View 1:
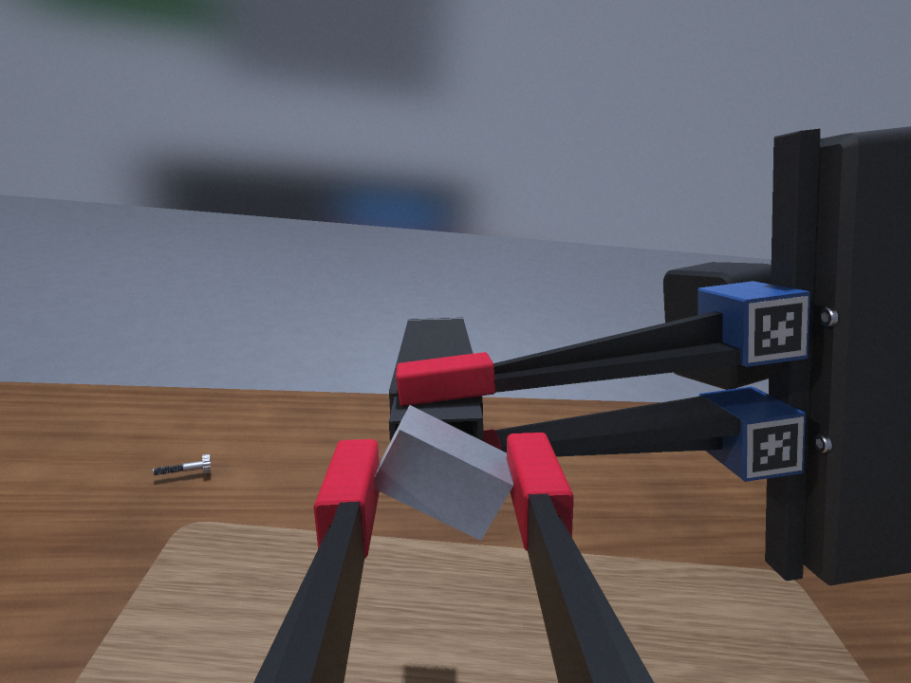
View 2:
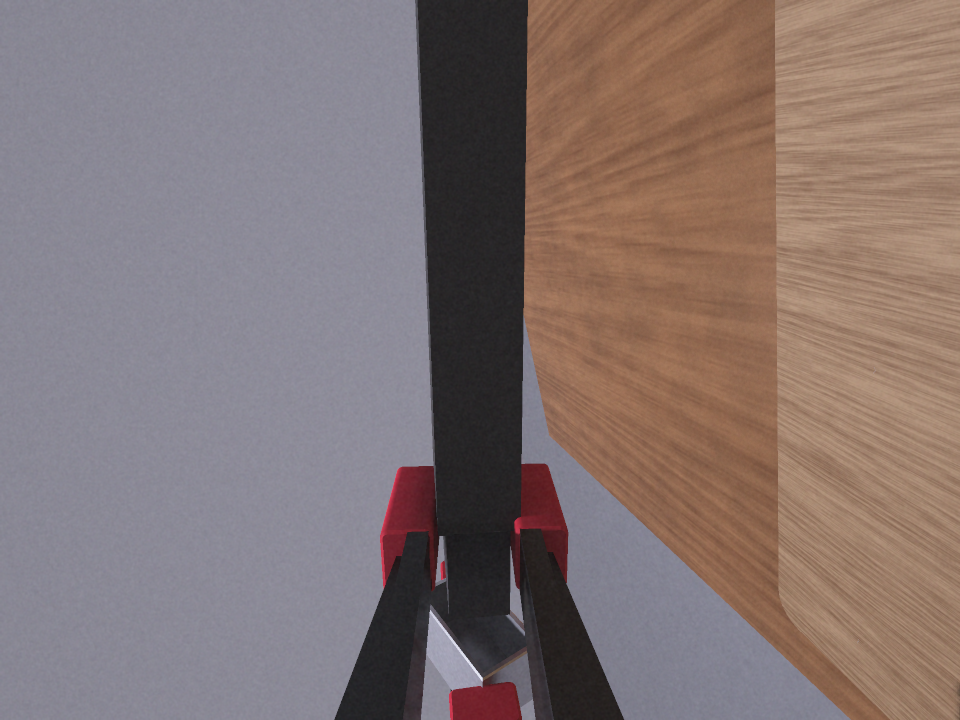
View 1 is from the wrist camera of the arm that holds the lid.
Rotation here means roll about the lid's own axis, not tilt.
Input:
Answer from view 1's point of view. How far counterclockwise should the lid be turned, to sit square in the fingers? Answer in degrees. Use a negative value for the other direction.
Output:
28

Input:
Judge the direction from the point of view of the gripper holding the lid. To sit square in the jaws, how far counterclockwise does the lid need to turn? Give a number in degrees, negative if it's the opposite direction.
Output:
28

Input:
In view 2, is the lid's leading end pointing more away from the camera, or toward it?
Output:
Toward

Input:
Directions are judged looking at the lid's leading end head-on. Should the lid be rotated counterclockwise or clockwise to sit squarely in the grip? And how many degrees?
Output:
Clockwise, 28°

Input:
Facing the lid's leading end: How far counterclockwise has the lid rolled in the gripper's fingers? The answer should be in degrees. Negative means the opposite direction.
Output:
28
